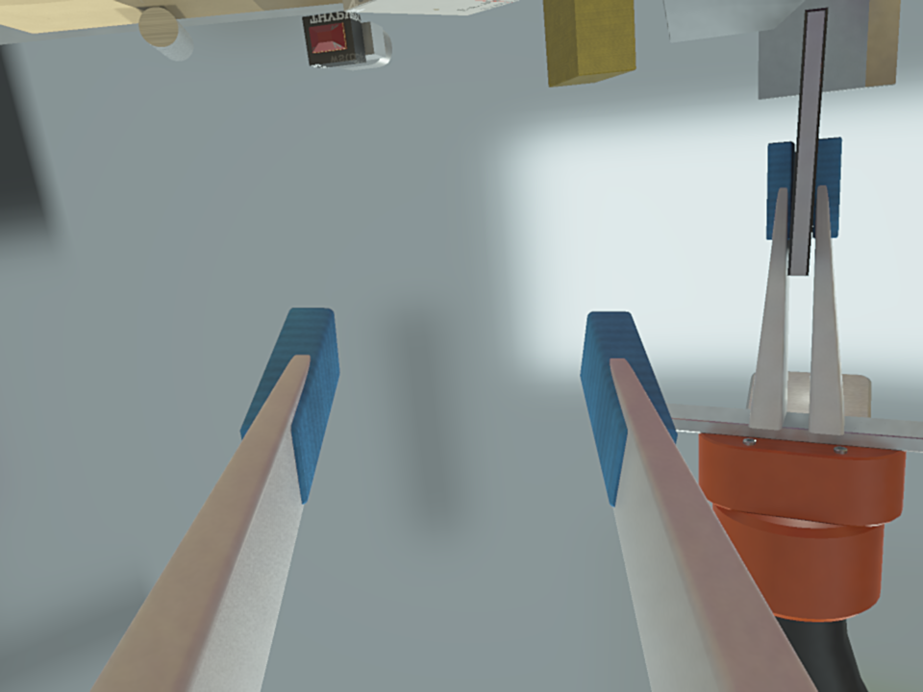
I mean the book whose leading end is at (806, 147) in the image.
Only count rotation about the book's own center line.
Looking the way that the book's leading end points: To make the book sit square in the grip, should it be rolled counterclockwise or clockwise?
clockwise
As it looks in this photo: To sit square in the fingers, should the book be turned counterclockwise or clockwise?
counterclockwise
